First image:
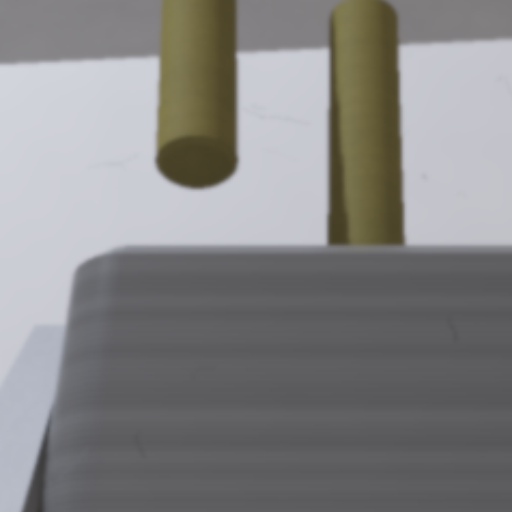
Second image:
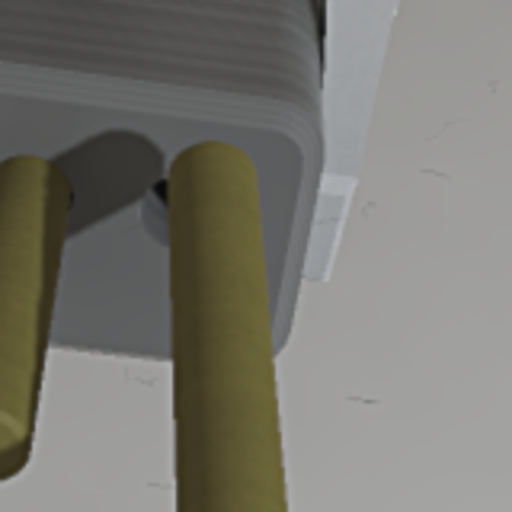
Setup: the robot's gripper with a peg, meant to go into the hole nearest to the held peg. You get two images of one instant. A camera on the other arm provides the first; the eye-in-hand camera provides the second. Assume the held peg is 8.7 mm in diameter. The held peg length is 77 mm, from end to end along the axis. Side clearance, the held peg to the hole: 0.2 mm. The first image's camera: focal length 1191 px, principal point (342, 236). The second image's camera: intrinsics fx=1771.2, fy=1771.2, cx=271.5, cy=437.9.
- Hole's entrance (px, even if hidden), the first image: (217, 301)
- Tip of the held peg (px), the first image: (196, 167)
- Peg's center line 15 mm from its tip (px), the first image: (198, 64)
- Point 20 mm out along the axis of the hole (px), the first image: (227, 153)
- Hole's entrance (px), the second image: (183, 213)
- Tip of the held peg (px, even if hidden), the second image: (211, 175)
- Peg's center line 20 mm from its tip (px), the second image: (219, 302)
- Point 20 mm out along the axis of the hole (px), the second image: (176, 323)
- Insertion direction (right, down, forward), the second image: [-0.01, -0.63, 0.78]
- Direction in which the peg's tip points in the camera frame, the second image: [-0.06, -0.67, 0.74]
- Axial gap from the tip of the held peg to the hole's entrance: 9.9 mm
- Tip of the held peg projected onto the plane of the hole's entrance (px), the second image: (213, 124)
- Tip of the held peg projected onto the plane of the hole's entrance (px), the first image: (190, 246)

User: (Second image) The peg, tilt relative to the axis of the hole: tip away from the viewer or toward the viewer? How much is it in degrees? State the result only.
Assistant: 3° toward

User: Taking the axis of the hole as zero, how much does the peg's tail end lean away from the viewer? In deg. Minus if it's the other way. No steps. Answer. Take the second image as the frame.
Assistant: 3

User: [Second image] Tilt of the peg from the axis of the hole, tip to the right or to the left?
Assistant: Left

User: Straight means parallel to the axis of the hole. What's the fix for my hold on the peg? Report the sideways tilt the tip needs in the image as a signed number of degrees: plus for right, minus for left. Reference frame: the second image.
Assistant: 3°

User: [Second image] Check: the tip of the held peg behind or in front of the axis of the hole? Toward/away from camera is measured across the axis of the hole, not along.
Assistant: In front

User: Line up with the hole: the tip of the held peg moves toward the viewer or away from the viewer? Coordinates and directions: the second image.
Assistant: Away
